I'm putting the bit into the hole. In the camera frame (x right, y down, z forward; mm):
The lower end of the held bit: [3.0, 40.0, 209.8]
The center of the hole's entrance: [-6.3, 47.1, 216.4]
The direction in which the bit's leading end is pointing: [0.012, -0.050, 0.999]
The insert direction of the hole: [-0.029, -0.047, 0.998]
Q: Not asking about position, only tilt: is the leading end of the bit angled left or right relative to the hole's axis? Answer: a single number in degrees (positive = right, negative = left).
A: 2.3
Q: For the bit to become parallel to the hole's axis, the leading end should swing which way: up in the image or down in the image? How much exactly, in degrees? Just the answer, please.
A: down, 0.2 deg
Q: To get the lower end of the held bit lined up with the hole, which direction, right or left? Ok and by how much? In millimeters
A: left, 9.1 mm
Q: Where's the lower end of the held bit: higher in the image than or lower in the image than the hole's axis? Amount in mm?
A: higher, 7.5 mm
